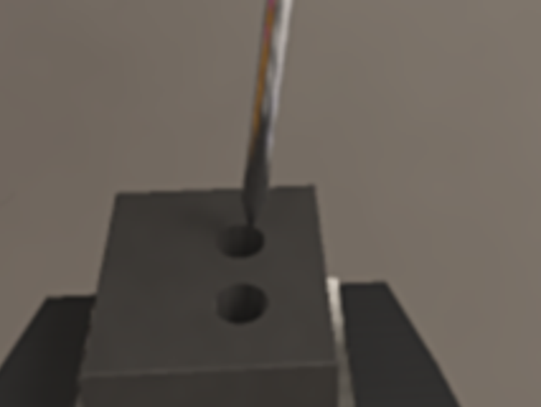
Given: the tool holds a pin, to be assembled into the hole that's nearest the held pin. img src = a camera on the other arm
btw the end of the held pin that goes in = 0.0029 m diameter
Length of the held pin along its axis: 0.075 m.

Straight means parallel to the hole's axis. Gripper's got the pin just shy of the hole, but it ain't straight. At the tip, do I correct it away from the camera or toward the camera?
Toward
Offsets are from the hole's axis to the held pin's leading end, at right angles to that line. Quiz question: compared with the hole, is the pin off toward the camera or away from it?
Away from it
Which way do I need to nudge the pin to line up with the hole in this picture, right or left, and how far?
Left, 1.1 mm
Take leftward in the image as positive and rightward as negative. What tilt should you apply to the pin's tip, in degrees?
-7°
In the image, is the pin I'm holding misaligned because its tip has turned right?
No
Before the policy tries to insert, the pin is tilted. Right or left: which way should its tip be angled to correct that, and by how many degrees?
Right, 7 degrees
